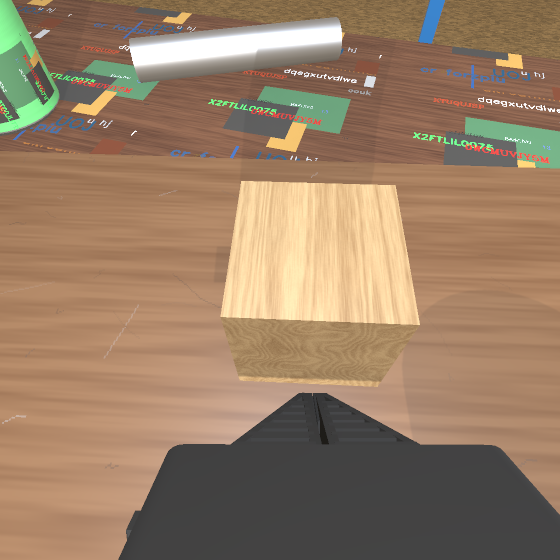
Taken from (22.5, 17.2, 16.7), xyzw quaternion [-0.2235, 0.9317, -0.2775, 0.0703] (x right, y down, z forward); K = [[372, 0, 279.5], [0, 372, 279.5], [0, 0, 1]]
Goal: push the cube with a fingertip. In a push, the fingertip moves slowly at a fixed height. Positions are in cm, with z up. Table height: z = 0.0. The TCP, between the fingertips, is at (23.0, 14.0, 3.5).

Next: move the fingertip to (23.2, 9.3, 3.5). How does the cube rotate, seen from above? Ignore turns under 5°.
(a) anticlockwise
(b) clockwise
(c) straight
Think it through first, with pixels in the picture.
The push goes from (312, 415) to (355, 307).
In the picture, it goes mostly up.
The center of mass is at (312, 289). Projected to the push's height, it's at (313, 284).
The push's line passes right of the center of mass.
Pushing up, right of the center of mass, turns it counterclockwise.
Answer: a

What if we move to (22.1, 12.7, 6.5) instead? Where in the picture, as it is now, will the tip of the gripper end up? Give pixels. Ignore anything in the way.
(367, 363)
